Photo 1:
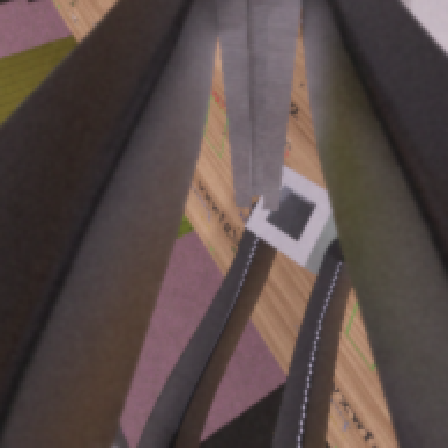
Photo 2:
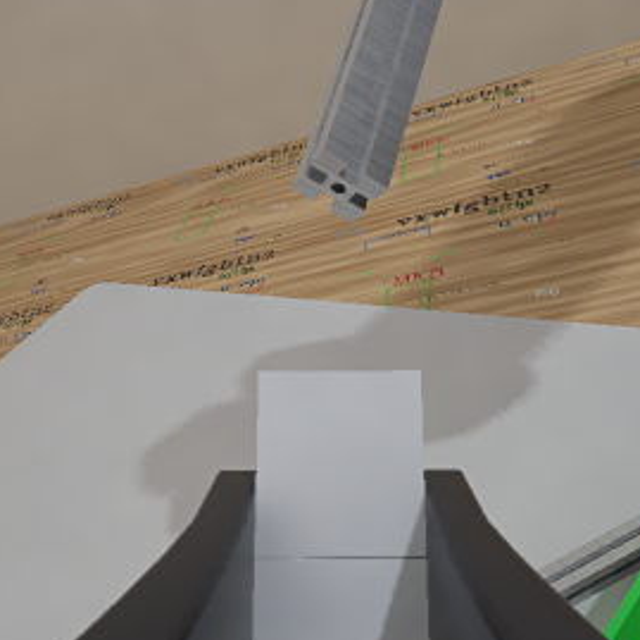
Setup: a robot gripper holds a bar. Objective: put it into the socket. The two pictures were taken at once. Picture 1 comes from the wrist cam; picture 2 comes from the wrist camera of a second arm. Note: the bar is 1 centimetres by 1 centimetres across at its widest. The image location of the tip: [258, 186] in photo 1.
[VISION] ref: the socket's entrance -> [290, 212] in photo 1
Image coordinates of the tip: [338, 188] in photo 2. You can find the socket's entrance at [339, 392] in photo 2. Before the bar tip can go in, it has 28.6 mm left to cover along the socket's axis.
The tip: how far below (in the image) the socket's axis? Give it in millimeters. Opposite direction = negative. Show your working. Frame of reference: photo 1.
Tip at [258, 186], socket at [290, 212]
Gap along the axis ≈ 28.6 mm
Pushed straight in, it lands at [290, 212]
Its miss has a component of 0.1 px toward the top of the picture
Scale that way ≈ 4.1 px/mm
Offset = 0.1 / 4.1 = 0.0 mm
Answer: 0.0
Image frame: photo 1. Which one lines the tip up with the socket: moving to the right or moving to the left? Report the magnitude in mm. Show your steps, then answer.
Tip at [258, 186], socket at [290, 212]
Gap along the axis ≈ 28.6 mm
Pushed straight in, it lands at [290, 212]
Its miss has a component of 0.0 px to the left
Scale that way ≈ 3.64 px/mm
Offset = 0.0 / 3.64 = 0.0 mm
Answer: 0.0 mm
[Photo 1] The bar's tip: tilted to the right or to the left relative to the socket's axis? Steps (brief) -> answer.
Tip at [258, 186]
50 mm back along its center line: [259, 116]
If it were straight, that would be at [177, 120]
The difference has a component of 78.1 px to the right
At about 5.17 px/mm, that's 78.1 / 5.17 = 15.1 mm
Its back end leans asin(15.1 / 50) = 18° that way, so its tip points to the left
Answer: left
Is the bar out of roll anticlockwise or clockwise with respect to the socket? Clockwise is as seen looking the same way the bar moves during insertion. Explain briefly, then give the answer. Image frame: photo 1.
Across its tip, its midline runs from [237, 183] to [279, 188]
Matched to the socket, that would run from [240, 173] to [276, 198]
So it's rolled about 27° anticlockwise
Answer: anticlockwise
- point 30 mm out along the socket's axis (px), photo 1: [256, 184]
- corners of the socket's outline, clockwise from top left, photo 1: [284, 183], [316, 204], [297, 242], [265, 220]
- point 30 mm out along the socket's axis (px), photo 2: [338, 178]
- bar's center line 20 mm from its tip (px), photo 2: [373, 81]
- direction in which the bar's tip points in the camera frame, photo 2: [-0.25, 0.89, -0.37]
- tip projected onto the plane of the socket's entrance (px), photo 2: [339, 392]
